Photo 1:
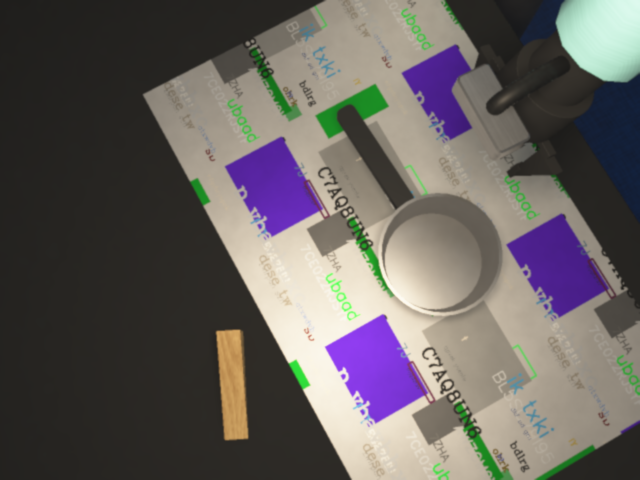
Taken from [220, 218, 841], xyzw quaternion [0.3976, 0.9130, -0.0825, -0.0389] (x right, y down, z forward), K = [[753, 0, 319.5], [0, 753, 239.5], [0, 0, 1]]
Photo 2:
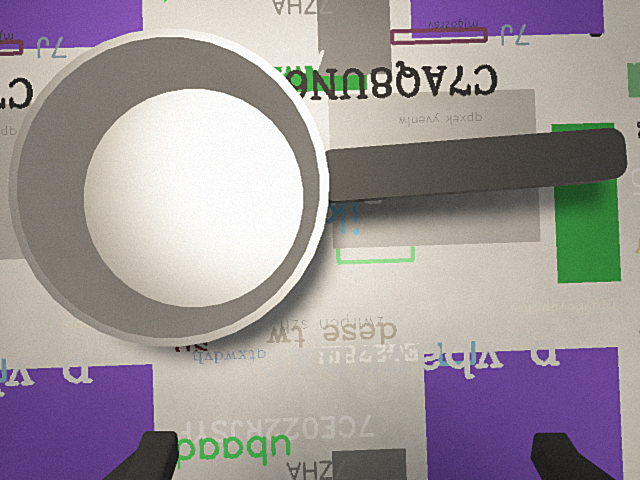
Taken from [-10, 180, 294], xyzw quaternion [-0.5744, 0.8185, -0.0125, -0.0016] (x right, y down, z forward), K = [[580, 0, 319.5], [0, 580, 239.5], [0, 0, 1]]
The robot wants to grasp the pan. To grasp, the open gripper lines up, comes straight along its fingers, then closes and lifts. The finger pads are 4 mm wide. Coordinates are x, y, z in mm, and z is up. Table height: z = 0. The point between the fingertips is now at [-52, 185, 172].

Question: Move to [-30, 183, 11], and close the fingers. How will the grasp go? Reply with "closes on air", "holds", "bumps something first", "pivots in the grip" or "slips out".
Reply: bumps something first

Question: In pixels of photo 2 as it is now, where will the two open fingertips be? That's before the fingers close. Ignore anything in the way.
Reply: [241, 289] and [393, 291]

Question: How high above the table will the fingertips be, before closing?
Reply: 11 mm

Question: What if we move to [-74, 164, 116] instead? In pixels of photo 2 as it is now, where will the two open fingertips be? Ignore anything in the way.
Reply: [309, 427] and [550, 428]

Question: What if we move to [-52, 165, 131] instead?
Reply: [277, 371] and [539, 372]

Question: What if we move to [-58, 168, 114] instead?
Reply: [277, 382] and [515, 383]

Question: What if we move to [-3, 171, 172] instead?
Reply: [163, 201] and [513, 205]
